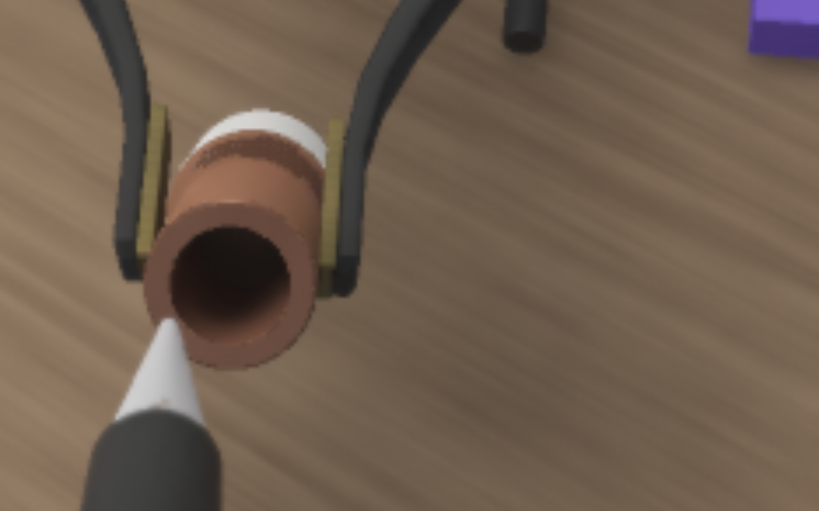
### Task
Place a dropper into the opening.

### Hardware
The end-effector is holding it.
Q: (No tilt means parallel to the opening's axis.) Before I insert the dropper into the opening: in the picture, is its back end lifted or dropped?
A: Dropped
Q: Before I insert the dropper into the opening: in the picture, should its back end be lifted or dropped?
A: Lifted
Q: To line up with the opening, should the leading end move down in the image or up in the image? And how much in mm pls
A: down, 0.4 mm
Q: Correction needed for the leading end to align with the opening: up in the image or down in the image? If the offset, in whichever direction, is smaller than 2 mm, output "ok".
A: ok
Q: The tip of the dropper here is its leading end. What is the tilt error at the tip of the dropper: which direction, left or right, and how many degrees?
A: Left, 4°
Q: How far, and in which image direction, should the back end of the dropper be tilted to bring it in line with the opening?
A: 4° to the left
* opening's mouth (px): (230, 286)
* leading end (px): (169, 327)
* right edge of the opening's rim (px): (290, 286)
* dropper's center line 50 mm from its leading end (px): (152, 510)
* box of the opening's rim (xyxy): [169, 226, 290, 345]
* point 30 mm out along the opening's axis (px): (213, 336)
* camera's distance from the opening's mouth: 22.2 cm
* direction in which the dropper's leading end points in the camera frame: [-0.05, -0.31, 0.95]
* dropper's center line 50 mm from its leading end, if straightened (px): (113, 453)
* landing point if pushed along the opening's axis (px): (189, 282)
